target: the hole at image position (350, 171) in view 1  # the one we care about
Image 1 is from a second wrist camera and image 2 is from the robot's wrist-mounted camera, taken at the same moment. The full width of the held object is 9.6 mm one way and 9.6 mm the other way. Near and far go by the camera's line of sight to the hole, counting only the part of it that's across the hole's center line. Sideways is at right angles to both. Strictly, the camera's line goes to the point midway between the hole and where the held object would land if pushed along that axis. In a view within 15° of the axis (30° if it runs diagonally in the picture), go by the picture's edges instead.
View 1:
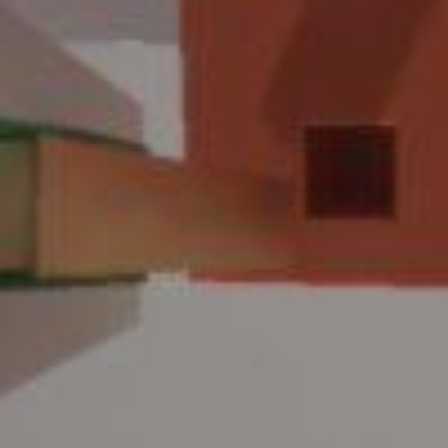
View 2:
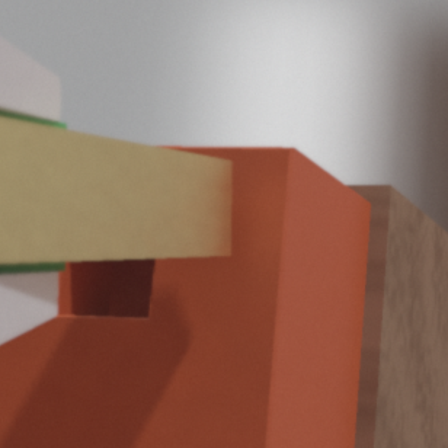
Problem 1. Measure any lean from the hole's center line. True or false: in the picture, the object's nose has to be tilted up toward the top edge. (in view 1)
True

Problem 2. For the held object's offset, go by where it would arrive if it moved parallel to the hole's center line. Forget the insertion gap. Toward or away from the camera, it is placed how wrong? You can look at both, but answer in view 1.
Too far away from the camera

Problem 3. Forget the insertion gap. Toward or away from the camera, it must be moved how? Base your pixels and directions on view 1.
Toward the camera

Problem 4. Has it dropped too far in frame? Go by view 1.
Yes
